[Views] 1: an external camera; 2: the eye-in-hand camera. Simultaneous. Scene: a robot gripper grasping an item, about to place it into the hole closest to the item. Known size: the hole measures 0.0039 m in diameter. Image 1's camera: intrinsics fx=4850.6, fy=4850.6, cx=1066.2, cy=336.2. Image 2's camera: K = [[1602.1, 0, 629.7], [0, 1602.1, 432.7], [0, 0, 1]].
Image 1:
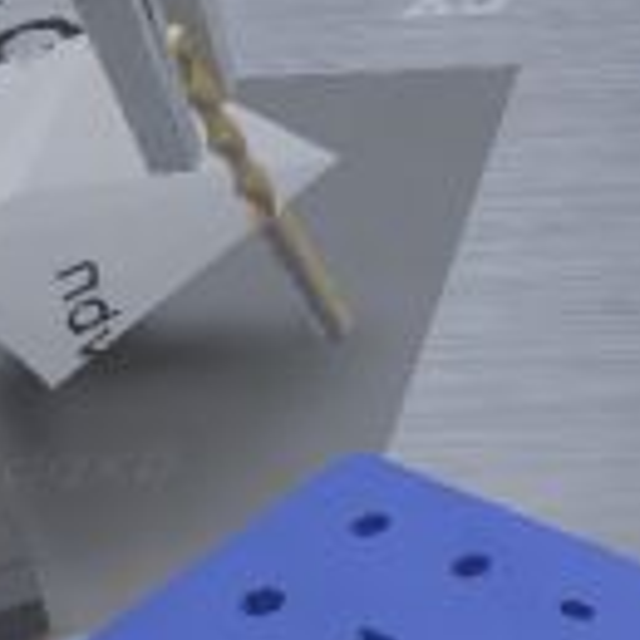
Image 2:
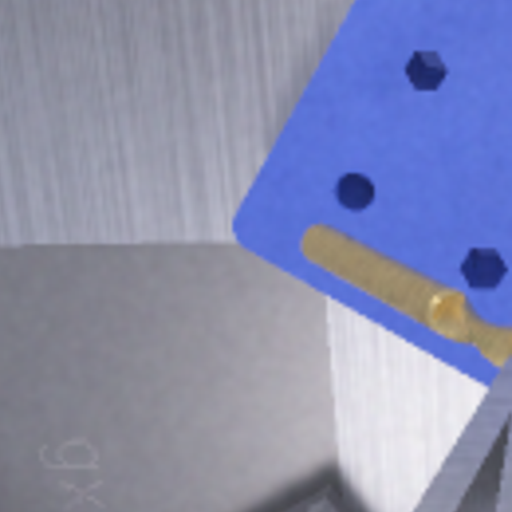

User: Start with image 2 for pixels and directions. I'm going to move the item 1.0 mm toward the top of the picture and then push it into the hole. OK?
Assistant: No. That move goes the wrong way. Swing the item's back end 30.4° left, pivoting on its leading end. Move the item 1.0 mm toward the bottom of the picture. Then push it straight in.

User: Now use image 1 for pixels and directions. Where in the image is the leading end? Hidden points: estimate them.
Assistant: (334, 326)

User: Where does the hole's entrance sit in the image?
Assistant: (369, 523)

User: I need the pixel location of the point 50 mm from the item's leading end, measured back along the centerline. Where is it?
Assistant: (188, 80)

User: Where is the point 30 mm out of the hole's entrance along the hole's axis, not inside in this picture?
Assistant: (312, 274)

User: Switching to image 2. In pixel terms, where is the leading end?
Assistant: (318, 242)

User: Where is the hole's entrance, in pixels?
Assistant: (354, 192)

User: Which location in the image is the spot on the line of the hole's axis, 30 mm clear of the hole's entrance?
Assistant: (309, 273)

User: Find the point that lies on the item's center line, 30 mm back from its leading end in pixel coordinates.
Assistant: (476, 327)

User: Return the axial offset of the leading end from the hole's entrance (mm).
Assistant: 23.9 mm

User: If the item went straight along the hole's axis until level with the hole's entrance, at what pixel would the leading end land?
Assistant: (354, 182)

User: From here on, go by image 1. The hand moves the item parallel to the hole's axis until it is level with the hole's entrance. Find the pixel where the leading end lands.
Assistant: (378, 523)

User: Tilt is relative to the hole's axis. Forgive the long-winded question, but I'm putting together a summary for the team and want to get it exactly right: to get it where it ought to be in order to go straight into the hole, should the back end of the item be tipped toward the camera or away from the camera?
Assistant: Away
